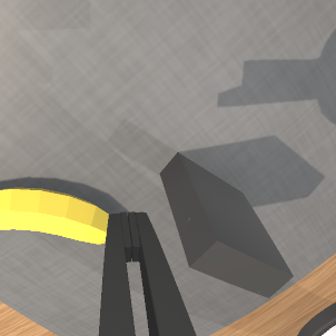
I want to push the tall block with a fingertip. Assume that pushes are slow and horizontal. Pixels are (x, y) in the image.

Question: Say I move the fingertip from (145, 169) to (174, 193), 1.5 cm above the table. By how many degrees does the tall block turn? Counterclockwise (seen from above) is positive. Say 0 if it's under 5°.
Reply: 16
